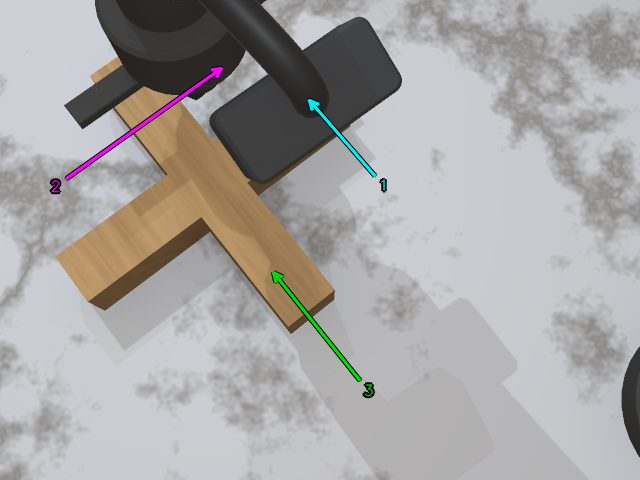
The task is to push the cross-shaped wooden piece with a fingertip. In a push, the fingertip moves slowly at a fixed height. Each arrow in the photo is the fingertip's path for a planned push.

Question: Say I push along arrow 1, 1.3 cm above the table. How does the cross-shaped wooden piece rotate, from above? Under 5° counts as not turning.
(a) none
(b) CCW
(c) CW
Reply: b
